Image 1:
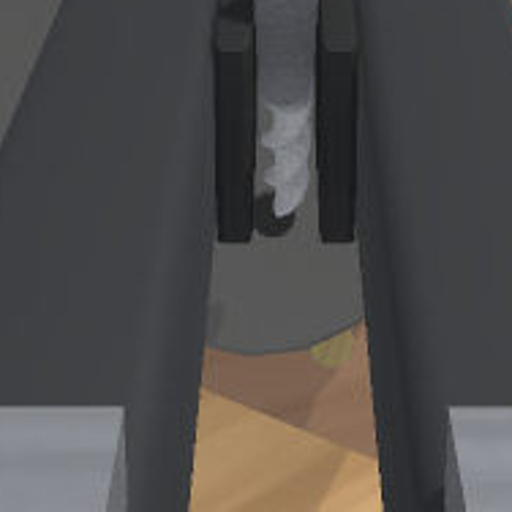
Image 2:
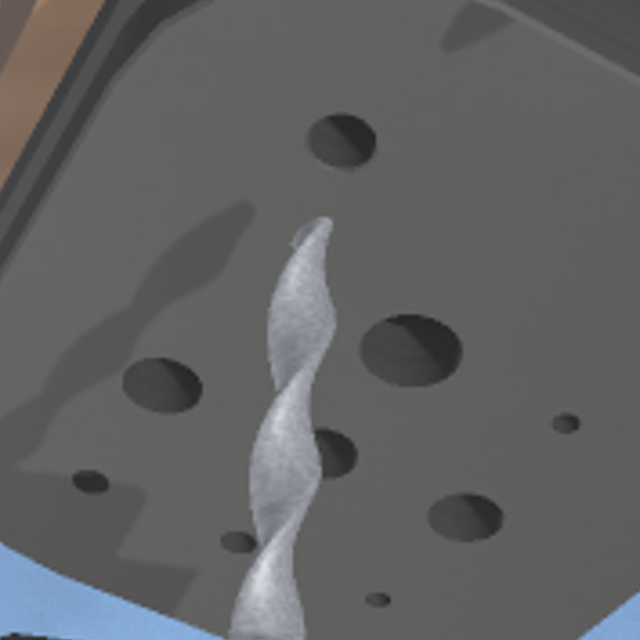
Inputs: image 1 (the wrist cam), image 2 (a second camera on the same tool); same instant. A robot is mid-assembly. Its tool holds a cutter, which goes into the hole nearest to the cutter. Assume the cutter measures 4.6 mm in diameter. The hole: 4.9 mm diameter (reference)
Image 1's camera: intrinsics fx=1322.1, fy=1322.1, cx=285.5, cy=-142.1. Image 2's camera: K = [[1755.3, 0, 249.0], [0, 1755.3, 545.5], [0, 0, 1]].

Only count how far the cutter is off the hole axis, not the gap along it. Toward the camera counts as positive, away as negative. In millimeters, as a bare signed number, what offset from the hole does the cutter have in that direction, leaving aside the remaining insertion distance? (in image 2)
-1.0
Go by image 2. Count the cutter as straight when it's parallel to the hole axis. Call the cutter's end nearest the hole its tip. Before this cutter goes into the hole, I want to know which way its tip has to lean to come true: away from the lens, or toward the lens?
Away from the lens
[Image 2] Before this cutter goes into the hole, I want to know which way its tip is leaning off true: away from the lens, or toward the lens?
Toward the lens
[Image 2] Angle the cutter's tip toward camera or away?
away
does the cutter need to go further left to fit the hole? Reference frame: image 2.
no
